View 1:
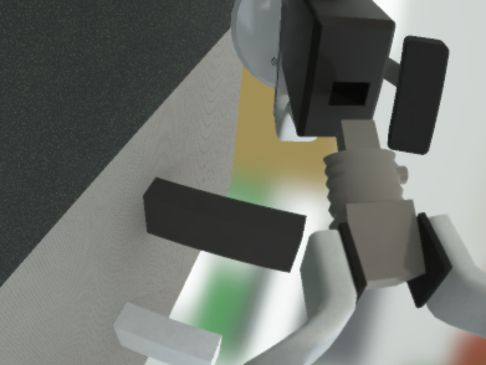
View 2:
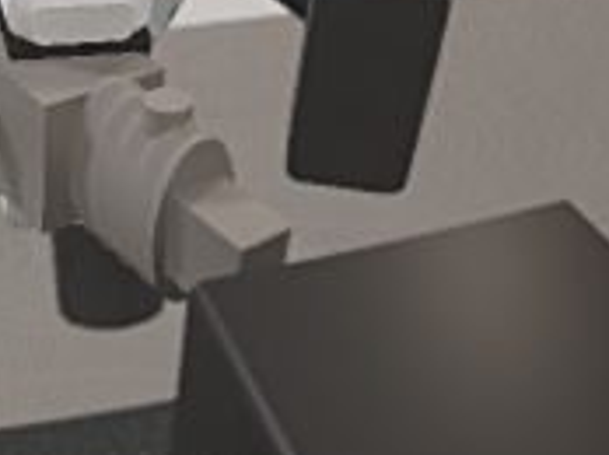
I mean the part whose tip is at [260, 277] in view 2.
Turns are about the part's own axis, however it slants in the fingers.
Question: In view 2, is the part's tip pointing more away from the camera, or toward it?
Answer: Toward
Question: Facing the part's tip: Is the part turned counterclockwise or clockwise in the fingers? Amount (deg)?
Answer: 1 degree clockwise
